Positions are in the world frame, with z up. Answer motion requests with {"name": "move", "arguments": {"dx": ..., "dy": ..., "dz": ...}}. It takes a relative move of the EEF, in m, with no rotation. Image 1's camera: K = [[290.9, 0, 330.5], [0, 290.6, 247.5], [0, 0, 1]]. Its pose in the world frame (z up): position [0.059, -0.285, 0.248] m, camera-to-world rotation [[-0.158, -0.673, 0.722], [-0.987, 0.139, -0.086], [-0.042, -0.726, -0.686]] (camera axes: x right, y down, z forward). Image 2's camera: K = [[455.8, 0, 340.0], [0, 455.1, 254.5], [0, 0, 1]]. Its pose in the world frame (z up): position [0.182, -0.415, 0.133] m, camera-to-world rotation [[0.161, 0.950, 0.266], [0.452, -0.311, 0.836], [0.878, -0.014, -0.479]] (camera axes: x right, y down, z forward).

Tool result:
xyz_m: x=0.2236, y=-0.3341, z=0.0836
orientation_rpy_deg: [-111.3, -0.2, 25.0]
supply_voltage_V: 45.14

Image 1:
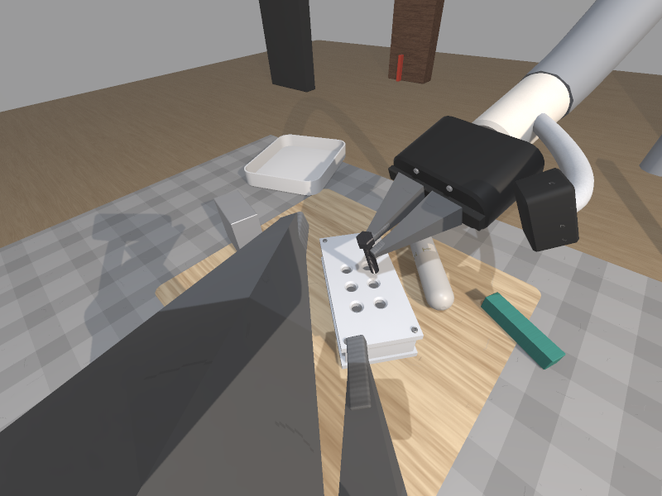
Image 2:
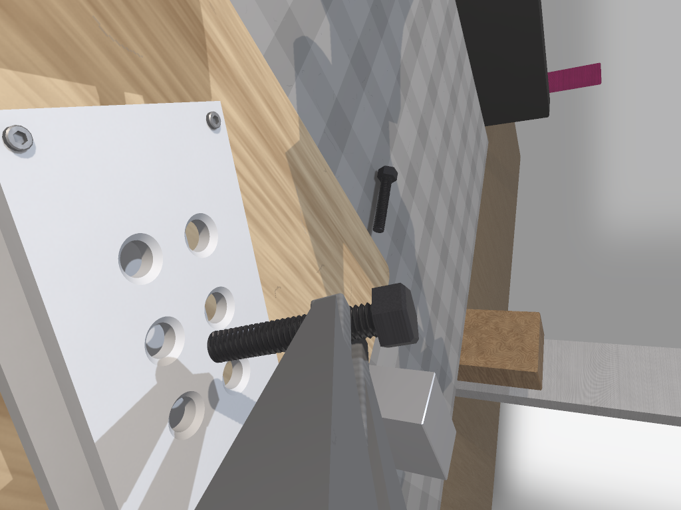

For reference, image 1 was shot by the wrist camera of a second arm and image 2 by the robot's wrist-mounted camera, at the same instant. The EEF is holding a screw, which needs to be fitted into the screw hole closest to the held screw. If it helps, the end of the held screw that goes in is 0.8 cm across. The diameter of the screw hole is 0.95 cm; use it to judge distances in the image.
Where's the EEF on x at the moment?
0.2236 m

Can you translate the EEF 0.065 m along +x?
{"name": "move", "arguments": {"dx": 0.0650, "dy": 0.0000, "dz": 0.0000}}
